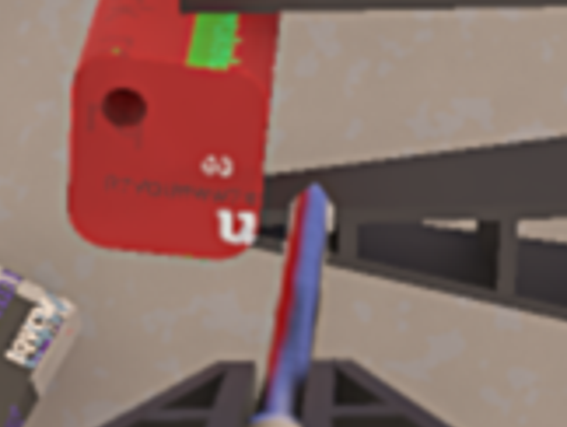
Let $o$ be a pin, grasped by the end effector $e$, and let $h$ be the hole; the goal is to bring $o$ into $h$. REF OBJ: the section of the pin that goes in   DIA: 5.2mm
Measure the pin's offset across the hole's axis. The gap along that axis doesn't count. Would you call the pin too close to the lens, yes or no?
No
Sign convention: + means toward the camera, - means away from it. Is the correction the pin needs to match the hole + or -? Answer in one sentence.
The correction is +.
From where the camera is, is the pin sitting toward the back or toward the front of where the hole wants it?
back
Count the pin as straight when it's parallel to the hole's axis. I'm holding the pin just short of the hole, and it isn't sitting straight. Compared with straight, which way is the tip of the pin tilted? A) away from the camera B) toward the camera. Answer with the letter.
A
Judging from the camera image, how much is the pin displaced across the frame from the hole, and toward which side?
26.5 mm toward the right
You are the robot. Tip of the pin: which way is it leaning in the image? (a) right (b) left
a
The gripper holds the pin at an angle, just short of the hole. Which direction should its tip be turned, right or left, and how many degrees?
Left, 3 degrees
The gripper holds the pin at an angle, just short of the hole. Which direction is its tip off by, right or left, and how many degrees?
Right, 3 degrees
